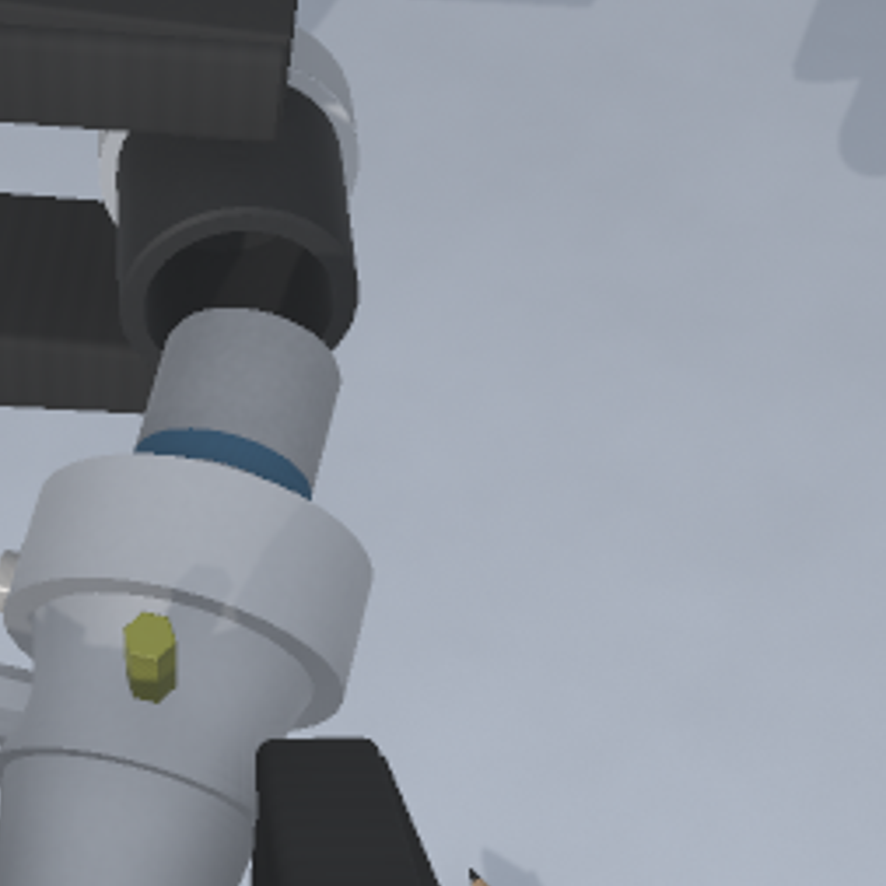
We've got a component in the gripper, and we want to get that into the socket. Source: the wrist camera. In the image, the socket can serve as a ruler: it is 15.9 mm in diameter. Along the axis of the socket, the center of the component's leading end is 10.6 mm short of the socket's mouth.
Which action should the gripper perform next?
Swing the component's tail end 17.3° right and 13.7° closer to the camera, pivoting on its tip. Move the component 1.0 mm left and 4.2 mm farther from the camera. Then push it straight in.
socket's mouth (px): (238, 307)
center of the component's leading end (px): (254, 358)
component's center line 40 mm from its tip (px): (122, 836)
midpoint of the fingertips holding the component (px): (98, 868)
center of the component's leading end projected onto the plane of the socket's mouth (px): (247, 267)
